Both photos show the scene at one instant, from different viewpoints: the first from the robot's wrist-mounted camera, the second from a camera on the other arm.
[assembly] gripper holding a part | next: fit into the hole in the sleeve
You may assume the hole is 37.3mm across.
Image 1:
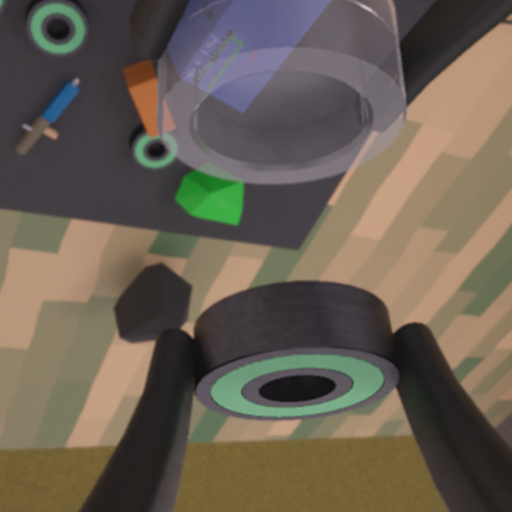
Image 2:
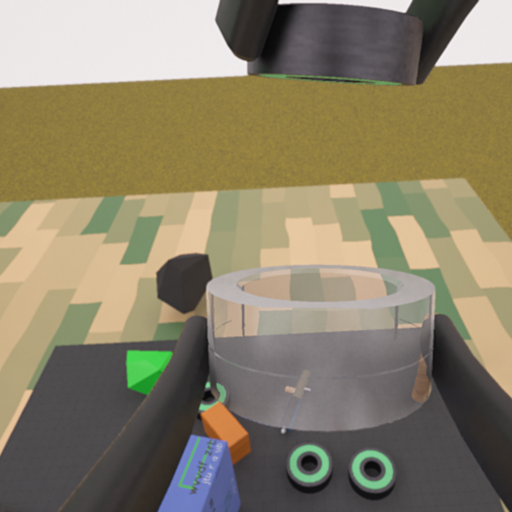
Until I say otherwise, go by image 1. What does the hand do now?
Tilt the part's tail end 3 degrees left and 11 degrees away from the camera, pivoting on its leading end. Move the part 3.9 mm away from the camera. Then push it straight in.
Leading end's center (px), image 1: (290, 328)
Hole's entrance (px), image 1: (280, 128)
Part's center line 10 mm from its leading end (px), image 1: (296, 379)
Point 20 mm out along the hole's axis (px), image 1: (284, 212)
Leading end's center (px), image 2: (330, 80)
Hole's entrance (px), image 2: (319, 282)
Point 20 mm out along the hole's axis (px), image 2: (319, 197)
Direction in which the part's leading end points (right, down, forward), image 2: [-0.06, 0.94, 0.34]
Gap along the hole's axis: 45.4 mm
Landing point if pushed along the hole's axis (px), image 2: (328, 285)
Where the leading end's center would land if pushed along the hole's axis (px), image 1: (281, 118)
